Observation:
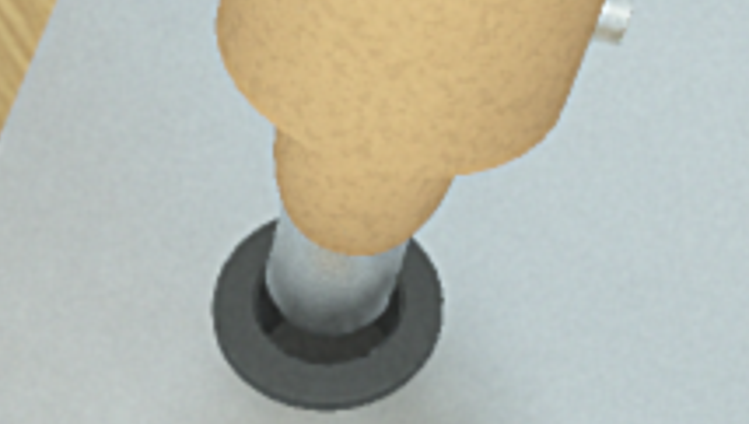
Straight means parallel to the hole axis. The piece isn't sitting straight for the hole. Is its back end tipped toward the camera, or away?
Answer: Away
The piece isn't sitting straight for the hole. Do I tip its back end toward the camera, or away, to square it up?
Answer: Toward
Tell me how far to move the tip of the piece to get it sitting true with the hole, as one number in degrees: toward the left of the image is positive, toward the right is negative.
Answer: -9°
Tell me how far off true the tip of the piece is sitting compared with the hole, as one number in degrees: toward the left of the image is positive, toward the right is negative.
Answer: 9°
